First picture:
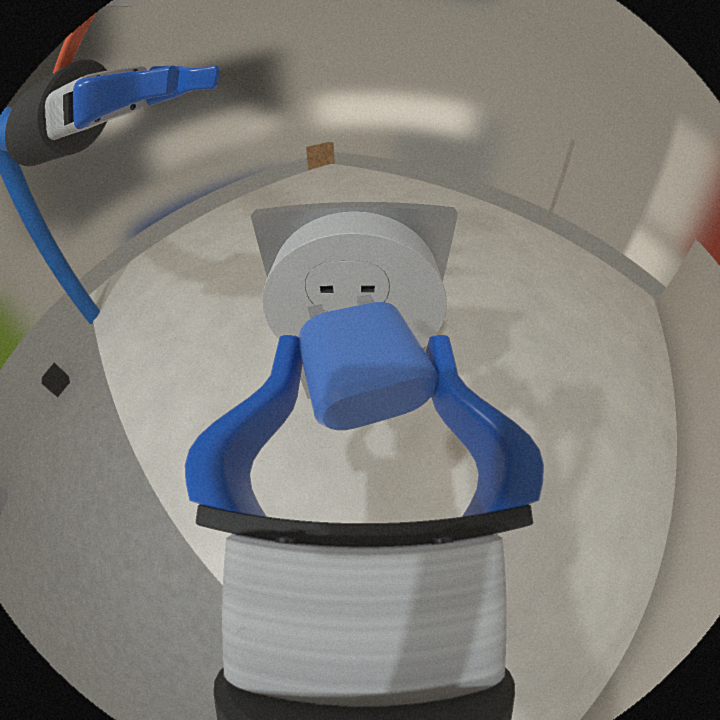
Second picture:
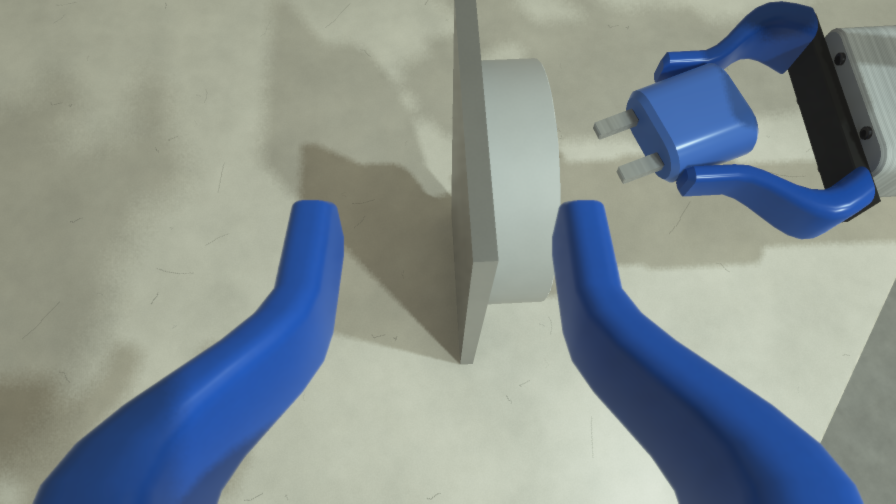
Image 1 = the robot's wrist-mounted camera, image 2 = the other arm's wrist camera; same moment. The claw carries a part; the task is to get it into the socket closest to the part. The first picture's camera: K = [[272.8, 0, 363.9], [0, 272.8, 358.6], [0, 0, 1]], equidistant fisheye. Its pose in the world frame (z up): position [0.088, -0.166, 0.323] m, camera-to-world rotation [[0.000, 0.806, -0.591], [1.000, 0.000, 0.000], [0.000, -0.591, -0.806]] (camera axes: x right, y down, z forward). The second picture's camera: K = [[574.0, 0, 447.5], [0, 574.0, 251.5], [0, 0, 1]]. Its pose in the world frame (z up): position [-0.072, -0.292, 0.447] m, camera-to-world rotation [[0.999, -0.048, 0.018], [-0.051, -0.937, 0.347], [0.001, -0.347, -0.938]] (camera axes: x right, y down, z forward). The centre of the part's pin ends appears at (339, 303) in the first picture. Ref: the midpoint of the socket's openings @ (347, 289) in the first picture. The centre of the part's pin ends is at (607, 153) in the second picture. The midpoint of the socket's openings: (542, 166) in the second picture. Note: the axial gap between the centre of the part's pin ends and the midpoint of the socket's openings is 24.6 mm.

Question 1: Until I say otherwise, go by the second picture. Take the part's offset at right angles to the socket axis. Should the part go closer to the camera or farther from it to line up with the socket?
Farther
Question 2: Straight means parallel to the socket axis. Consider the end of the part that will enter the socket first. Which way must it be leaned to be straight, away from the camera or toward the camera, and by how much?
Away from the camera, 3.9°
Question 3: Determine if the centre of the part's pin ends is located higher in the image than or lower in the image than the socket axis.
Higher
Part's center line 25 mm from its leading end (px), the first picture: (355, 341)
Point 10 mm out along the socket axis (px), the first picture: (346, 301)
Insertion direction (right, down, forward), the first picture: [0.00, -0.81, 0.59]
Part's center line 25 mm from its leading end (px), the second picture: (664, 131)
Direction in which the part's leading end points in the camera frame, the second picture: [-0.93, 0.35, -0.04]
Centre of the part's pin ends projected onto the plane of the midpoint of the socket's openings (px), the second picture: (547, 156)
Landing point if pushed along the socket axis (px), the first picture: (342, 270)
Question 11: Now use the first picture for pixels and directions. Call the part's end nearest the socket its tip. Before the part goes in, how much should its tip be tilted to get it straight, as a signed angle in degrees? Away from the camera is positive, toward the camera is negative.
-7.4°
